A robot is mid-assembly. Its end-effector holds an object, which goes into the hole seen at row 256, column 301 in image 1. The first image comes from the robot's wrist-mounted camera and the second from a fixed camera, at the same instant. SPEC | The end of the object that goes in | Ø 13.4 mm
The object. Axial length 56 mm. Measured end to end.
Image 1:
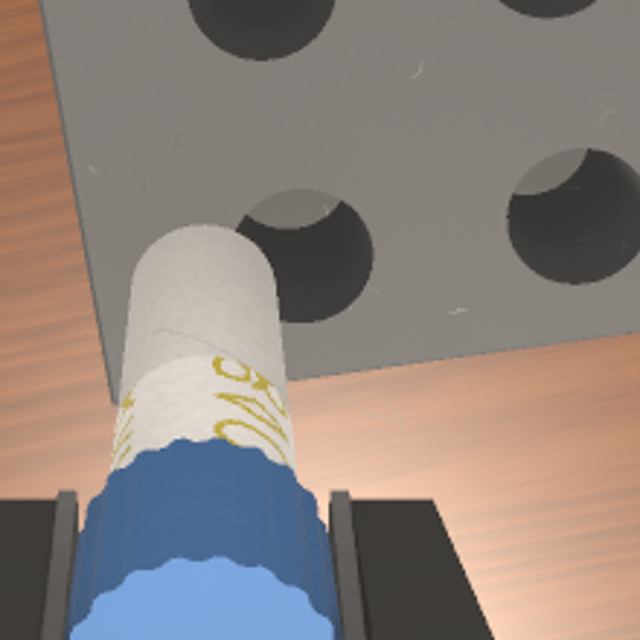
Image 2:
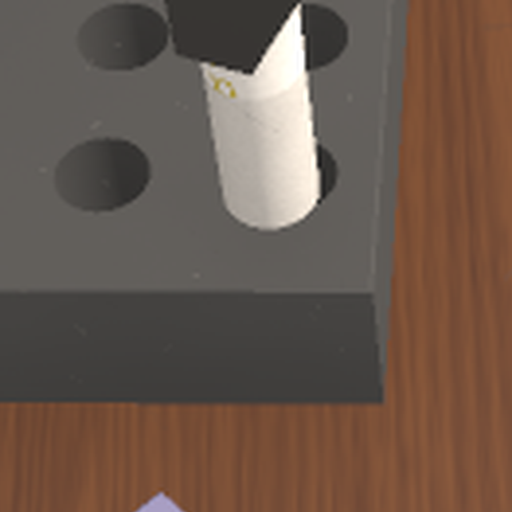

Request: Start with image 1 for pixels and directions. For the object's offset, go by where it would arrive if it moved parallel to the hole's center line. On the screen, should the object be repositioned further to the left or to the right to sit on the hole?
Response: It should be repositioned further to the right.
